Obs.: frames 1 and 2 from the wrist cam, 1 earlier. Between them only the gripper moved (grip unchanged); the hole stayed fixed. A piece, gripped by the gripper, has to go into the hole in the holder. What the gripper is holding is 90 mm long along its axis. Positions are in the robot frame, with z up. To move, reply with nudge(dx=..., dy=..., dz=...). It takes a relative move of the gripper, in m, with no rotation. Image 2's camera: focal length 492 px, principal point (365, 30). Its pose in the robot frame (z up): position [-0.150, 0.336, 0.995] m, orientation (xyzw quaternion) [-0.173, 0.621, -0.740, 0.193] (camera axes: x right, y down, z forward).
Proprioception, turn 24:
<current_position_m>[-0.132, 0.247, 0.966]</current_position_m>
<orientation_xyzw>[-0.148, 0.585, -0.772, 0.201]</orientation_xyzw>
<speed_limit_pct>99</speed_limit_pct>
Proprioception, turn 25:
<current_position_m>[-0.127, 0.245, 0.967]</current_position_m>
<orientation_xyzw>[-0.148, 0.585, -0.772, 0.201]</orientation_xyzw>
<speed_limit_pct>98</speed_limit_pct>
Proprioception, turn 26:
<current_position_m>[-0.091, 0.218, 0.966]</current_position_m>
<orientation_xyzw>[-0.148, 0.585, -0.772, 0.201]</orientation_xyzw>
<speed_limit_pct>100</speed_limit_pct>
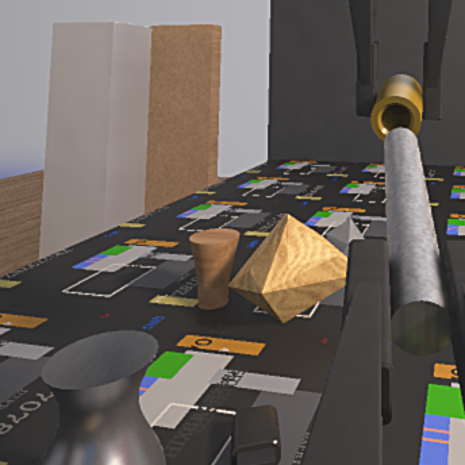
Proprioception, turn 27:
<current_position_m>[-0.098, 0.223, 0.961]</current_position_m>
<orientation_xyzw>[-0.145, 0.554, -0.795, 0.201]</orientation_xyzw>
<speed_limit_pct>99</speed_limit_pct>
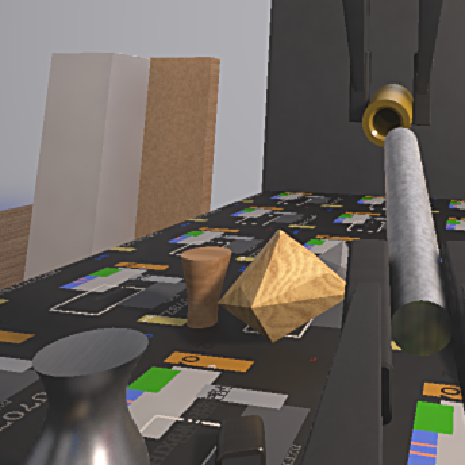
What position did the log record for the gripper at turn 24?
[-0.132, 0.247, 0.966]
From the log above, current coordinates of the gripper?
[-0.098, 0.223, 0.961]
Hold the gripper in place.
nudge(dx=0.000, dy=0.000, dz=0.000)
